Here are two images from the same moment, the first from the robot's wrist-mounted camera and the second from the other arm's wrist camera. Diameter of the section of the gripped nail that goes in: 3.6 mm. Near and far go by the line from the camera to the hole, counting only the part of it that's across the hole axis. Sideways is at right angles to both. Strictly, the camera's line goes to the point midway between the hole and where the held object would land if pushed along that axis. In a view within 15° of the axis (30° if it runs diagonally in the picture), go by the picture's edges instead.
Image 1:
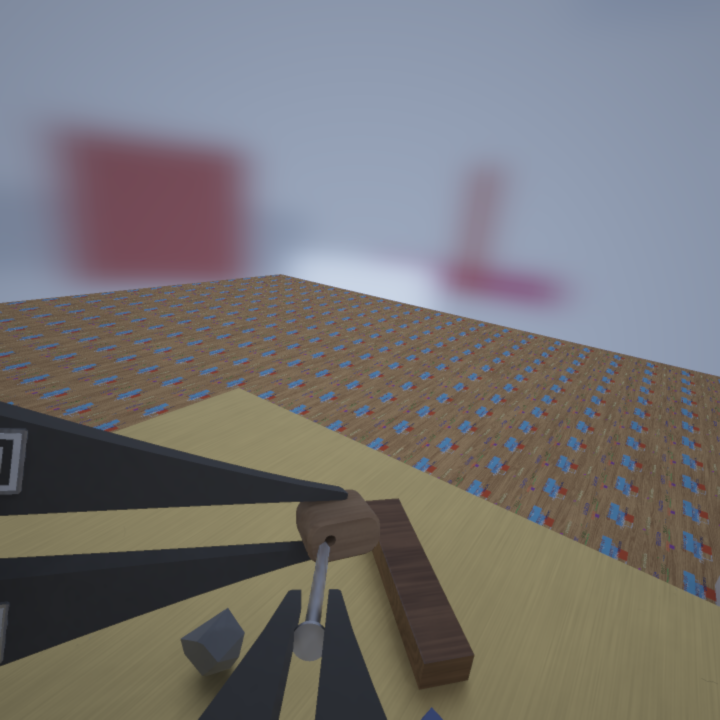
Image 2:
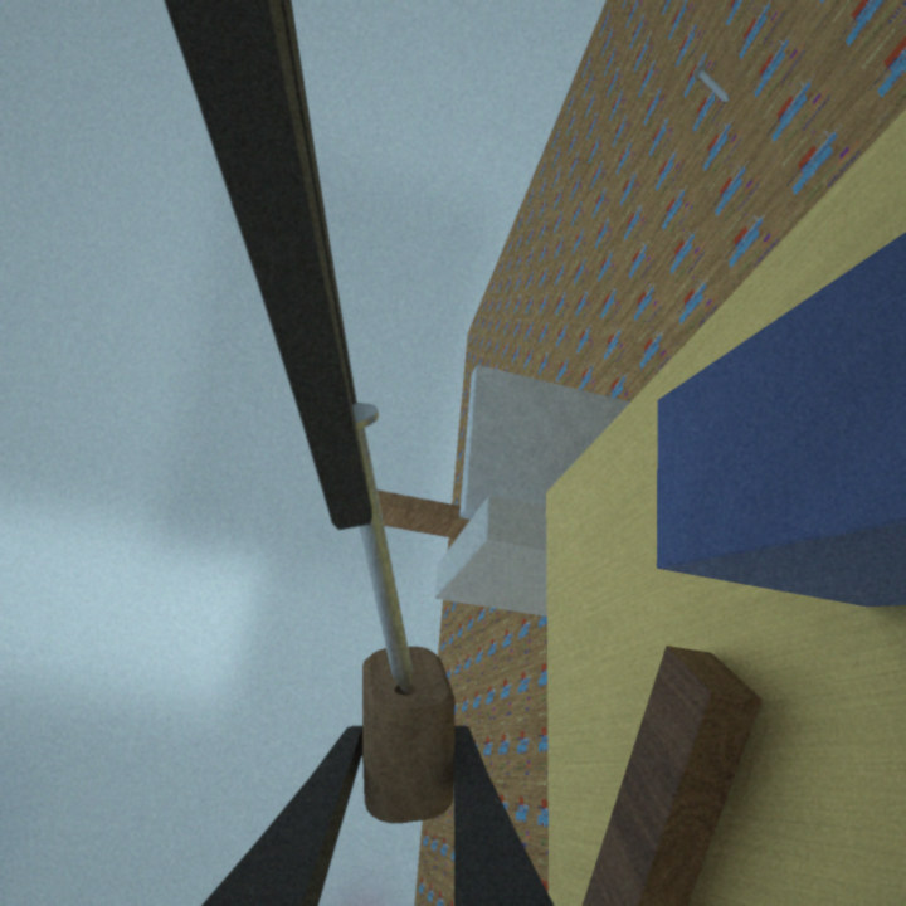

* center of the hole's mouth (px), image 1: x=330, y=540
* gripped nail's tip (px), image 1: x=325, y=542
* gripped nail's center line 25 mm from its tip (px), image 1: x=319, y=578
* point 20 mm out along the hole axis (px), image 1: x=349, y=577
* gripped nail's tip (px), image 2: x=406, y=693
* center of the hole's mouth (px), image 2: x=405, y=689
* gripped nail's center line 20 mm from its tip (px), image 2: x=388, y=604
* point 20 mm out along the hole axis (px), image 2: x=406, y=580
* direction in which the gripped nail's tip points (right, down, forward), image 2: [0.11, 0.89, 0.43]
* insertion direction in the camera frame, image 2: [-0.02, 1.00, 0.09]
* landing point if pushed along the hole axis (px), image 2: x=406, y=694
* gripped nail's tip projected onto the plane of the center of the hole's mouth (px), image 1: x=324, y=542

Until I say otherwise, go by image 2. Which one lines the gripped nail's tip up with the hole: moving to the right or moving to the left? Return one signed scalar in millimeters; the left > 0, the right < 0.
0.3

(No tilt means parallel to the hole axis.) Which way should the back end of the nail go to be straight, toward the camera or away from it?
Away from the camera, by 20°.

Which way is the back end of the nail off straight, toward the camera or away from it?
Toward the camera, by 20°.

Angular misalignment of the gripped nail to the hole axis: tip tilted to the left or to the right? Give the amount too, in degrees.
9° right

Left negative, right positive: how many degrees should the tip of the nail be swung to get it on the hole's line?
-9°

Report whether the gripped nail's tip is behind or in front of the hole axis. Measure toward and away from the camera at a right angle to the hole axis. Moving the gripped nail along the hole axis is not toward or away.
in front

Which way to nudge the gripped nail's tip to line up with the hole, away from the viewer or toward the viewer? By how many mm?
1.9 mm away

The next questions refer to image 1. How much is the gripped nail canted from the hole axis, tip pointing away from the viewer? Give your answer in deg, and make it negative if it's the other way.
18

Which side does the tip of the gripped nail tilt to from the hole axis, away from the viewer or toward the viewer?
away
